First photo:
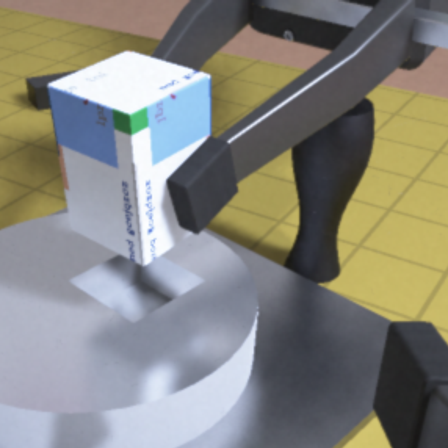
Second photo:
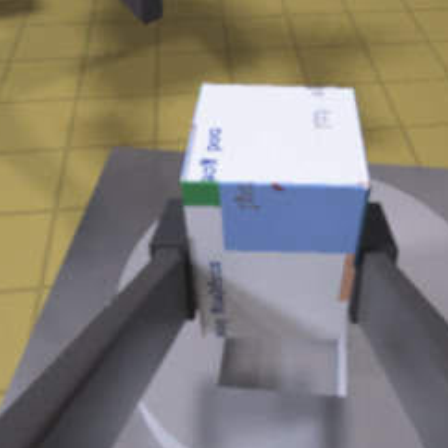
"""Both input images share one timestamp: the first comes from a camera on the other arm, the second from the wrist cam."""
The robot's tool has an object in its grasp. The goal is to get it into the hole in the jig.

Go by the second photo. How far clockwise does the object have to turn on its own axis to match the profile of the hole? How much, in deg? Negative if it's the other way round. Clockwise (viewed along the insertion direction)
3.5
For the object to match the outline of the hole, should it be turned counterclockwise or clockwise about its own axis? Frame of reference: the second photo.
Clockwise
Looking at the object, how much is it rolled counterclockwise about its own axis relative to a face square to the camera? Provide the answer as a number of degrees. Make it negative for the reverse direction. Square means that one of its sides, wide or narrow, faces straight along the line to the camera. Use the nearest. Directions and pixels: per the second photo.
0.4
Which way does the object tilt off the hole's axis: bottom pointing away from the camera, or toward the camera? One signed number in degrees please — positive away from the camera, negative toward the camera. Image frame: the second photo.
-3.2
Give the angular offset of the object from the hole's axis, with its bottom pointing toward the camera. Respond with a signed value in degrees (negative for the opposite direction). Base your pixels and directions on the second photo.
3.2
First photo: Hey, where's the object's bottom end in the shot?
(141, 226)
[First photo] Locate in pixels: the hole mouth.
(136, 280)
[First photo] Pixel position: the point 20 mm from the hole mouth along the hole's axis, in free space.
(134, 237)
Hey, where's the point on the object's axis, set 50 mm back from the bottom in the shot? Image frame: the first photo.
(129, 89)
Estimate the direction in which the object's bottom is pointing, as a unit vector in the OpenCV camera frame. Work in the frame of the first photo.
[0.03, 0.71, 0.71]
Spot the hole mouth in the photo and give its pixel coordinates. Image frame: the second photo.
(285, 335)
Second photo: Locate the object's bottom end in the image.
(272, 285)
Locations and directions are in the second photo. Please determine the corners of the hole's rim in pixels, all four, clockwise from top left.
(233, 283), (344, 291), (346, 396), (217, 386)
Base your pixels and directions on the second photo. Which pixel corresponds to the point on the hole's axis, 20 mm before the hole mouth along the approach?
(287, 300)
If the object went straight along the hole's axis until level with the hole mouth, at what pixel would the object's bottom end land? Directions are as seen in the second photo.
(271, 333)
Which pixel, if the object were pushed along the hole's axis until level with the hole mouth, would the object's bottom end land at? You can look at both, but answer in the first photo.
(144, 285)
